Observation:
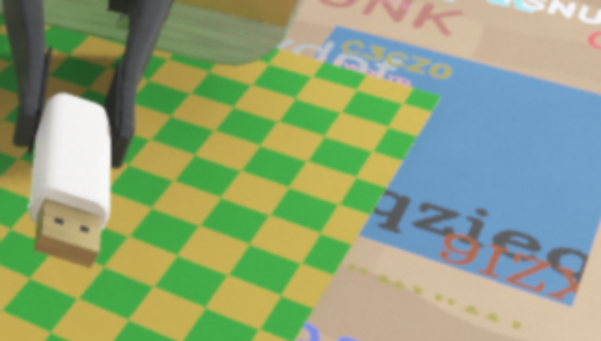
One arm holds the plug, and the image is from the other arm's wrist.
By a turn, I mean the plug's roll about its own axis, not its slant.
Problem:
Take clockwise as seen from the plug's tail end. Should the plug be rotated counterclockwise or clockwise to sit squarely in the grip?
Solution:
Clockwise
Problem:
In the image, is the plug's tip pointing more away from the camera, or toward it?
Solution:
Toward
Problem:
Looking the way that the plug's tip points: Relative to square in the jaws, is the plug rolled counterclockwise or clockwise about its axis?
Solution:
Counterclockwise
